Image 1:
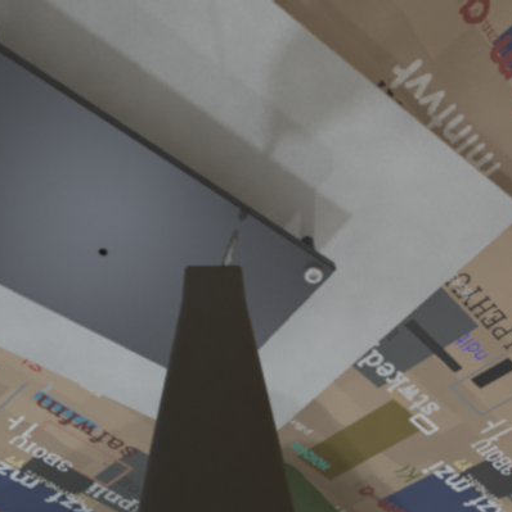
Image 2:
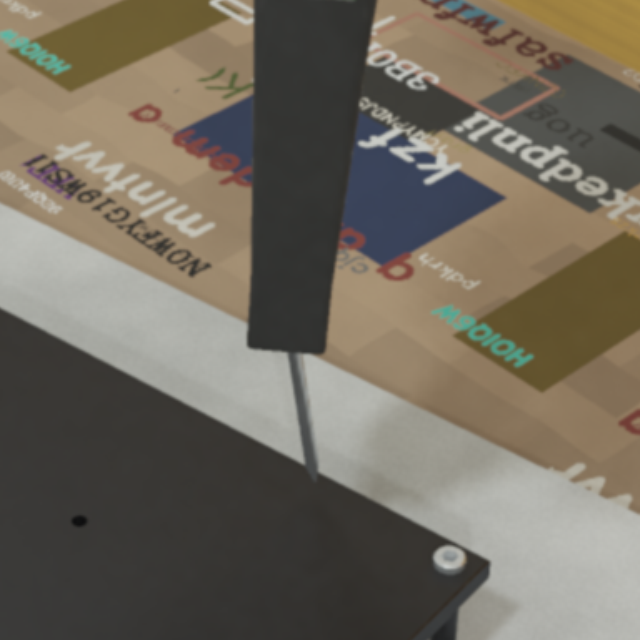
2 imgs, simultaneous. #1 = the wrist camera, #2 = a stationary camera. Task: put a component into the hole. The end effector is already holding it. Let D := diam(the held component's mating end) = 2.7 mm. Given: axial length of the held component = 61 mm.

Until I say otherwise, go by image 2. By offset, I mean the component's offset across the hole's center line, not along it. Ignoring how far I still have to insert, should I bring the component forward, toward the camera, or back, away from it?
I should bring it forward.
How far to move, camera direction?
6.7 mm toward the camera.
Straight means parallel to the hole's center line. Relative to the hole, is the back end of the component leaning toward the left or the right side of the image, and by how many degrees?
Toward the left side, 8 degrees
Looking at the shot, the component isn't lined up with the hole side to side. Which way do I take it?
Left
